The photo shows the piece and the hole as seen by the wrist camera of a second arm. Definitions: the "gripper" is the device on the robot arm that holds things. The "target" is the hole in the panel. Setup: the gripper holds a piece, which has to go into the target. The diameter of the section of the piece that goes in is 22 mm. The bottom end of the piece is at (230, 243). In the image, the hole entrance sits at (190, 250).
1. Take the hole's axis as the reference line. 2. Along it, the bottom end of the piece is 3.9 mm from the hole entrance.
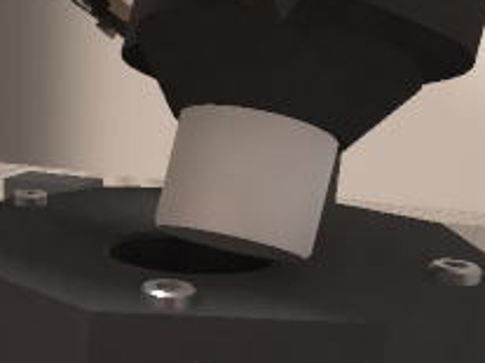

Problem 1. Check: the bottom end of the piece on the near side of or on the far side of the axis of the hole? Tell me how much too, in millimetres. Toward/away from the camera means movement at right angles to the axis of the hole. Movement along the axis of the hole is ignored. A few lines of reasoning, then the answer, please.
Bottom at (230, 243), hole at (190, 250)
Gap along the axis ≈ 3.9 mm
Pushed straight in, it lands at (227, 270)
Its miss has a component of 18.0 px to the near side
Scale that way ≈ 1.71 px/mm
Offset = 18.0 / 1.71 = 10.5 mm
Final answer: near side, 10.5 mm
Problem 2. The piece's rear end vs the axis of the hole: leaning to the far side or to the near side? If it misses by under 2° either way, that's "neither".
far side
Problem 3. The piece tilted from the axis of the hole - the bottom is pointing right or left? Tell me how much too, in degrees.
left, 9°
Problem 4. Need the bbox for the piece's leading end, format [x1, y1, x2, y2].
[157, 225, 305, 261]
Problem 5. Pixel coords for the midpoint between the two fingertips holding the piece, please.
(358, 18)
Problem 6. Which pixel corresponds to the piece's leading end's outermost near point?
(237, 236)
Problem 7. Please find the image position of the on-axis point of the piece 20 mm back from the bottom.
(264, 102)
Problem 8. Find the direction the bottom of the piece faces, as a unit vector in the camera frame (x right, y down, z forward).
[-0.23, 0.97, 0.04]
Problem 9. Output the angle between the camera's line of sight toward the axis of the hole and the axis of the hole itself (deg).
76°
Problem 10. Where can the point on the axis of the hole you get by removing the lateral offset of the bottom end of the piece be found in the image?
(192, 225)
